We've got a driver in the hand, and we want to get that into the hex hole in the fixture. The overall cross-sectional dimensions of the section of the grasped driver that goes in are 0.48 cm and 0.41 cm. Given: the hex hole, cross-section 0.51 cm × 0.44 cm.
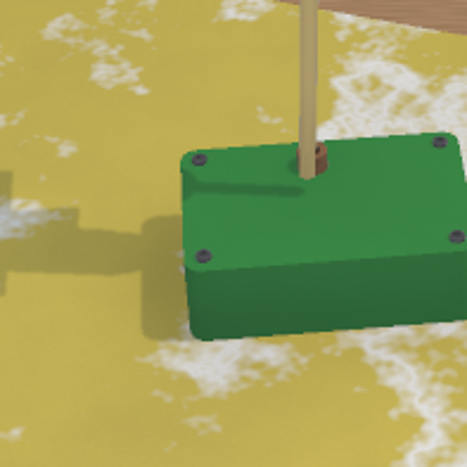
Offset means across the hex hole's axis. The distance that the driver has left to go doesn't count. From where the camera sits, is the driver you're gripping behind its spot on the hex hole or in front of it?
In front
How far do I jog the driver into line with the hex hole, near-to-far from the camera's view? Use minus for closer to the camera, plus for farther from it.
+12 mm
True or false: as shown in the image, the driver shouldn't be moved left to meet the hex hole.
True
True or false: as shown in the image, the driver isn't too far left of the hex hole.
False
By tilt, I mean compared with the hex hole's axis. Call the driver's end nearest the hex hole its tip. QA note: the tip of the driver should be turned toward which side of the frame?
Right
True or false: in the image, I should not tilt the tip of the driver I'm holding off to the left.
True
